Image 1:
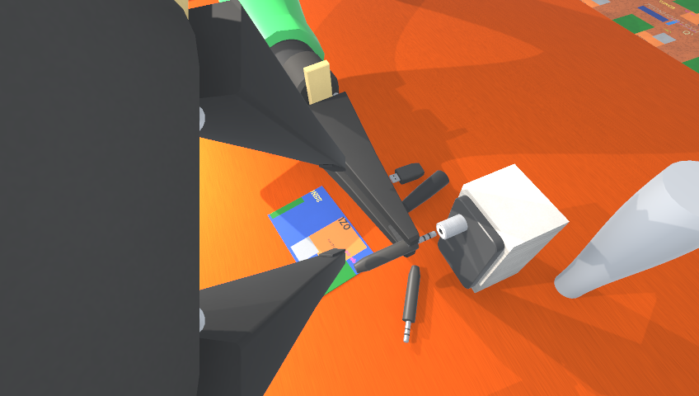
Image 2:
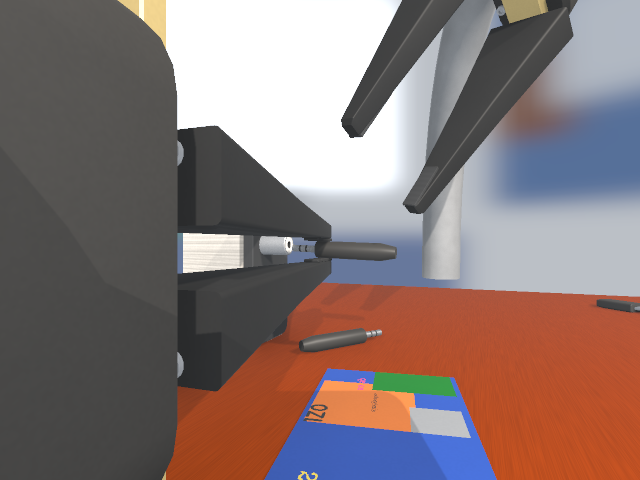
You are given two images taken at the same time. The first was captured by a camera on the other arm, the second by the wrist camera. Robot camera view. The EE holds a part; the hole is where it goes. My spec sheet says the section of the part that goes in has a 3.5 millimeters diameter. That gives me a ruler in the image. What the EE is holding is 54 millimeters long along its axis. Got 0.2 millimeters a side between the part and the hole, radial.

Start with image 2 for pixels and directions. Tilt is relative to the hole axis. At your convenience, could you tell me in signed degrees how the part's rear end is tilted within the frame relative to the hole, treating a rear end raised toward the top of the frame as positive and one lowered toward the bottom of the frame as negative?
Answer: -2°
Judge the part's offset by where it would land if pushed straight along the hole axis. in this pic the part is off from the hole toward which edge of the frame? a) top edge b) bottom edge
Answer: b
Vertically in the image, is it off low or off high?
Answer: Low
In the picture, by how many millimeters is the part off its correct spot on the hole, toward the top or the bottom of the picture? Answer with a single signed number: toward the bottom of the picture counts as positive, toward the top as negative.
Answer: +1.7 mm
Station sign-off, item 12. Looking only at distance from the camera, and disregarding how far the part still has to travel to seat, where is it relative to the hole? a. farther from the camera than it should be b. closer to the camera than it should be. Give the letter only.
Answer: b
